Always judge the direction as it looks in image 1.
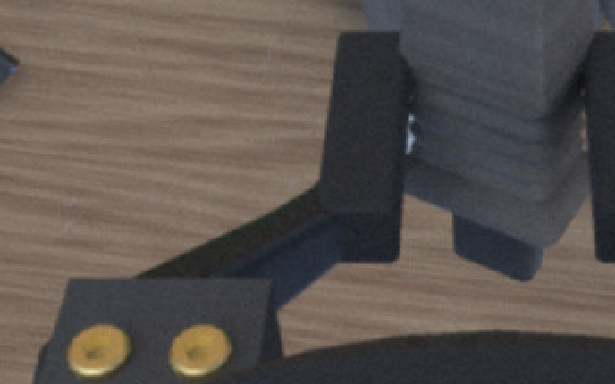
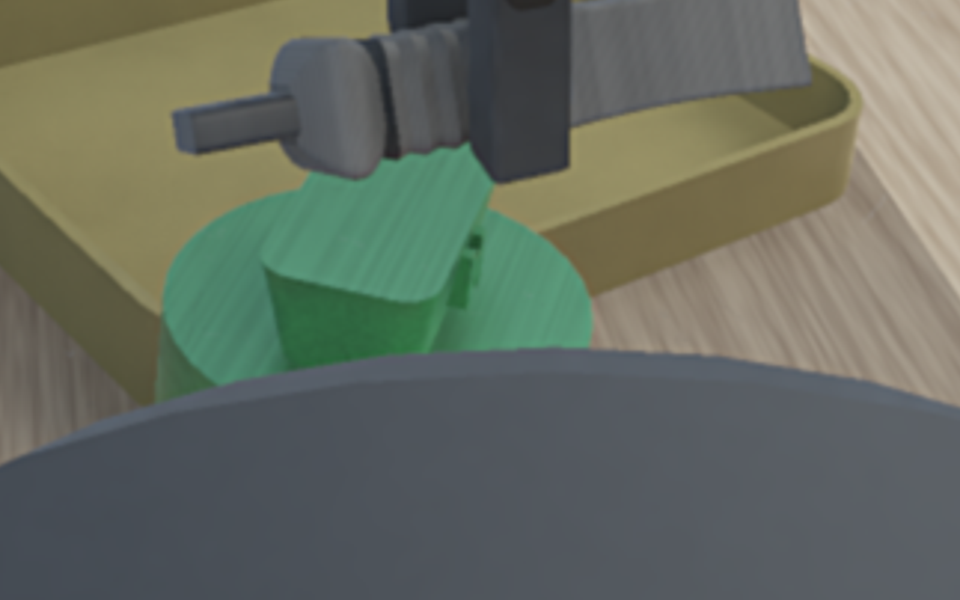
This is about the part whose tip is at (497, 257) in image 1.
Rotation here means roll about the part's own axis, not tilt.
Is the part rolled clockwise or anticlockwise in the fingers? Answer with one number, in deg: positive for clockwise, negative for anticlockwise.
28
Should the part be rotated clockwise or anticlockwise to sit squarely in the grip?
Anticlockwise
